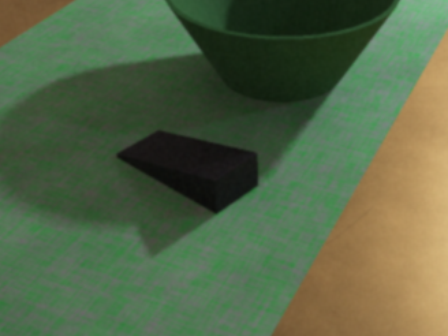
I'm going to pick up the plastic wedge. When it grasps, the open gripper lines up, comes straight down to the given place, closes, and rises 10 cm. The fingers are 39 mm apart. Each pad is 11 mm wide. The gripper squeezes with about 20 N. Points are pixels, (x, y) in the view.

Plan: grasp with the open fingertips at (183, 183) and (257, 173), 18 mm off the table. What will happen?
It slips out as the fingers close.
